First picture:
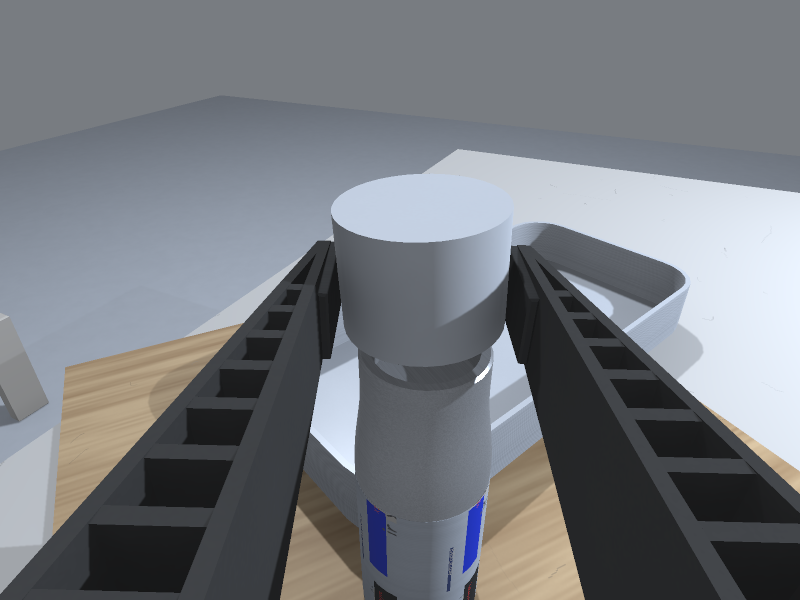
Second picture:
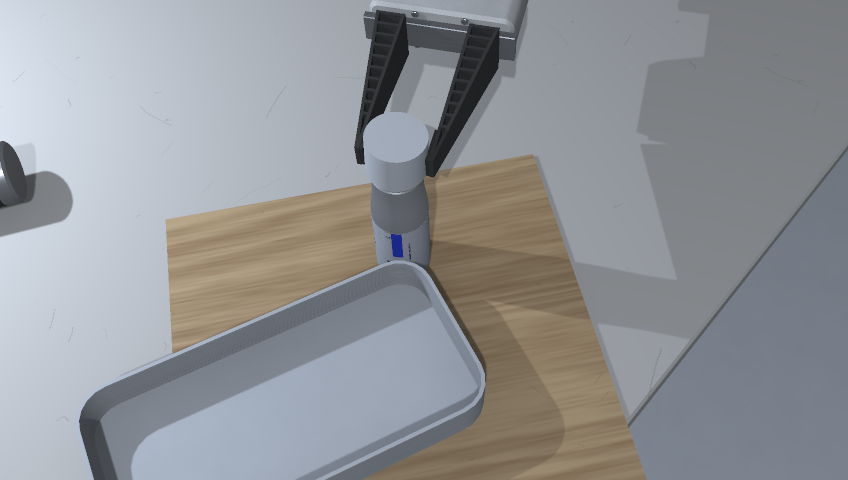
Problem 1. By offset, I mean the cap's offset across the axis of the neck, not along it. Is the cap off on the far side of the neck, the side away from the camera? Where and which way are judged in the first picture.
Yes
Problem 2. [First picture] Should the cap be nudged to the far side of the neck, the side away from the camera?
No
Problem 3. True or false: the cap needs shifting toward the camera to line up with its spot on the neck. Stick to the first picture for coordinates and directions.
True
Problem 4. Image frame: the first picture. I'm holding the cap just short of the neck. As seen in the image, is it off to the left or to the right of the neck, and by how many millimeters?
To the left, 1 mm
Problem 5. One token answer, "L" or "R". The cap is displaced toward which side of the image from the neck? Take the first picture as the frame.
L
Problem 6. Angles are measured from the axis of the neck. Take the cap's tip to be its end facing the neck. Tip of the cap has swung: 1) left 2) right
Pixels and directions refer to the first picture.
2
